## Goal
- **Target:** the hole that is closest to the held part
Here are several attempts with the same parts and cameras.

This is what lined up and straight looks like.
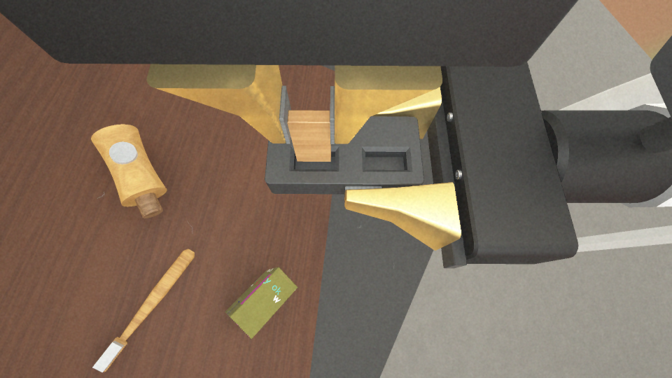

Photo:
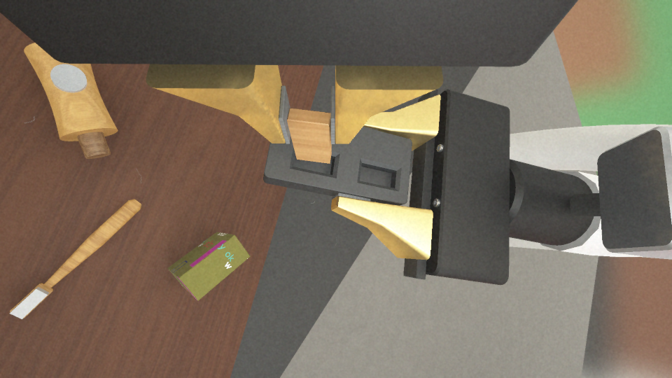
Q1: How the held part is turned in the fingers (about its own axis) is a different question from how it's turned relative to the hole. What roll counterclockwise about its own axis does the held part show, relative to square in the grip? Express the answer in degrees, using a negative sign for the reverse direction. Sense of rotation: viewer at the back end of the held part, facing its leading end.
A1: -8

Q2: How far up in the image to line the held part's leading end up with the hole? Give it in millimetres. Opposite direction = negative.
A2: 0

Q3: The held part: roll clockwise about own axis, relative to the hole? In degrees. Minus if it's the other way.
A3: 1

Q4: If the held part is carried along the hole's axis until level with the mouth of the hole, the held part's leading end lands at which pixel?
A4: [311, 160]

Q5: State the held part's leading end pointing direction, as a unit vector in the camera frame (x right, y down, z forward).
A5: [-0.01, 0.34, 0.94]

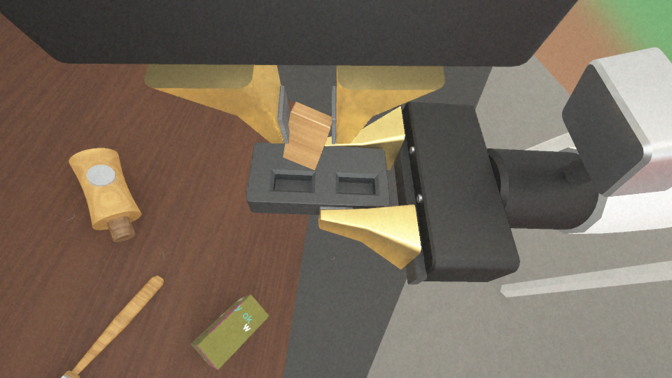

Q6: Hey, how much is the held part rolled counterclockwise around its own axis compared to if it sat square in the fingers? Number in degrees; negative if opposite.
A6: -18

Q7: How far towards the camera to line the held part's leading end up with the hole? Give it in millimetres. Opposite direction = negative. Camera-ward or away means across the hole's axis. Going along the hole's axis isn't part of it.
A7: -1

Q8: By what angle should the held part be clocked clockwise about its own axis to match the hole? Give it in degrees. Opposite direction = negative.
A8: -18

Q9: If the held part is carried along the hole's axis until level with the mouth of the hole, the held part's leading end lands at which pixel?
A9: [301, 181]

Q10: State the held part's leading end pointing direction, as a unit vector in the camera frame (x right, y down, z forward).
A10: [-0.24, 0.41, 0.88]
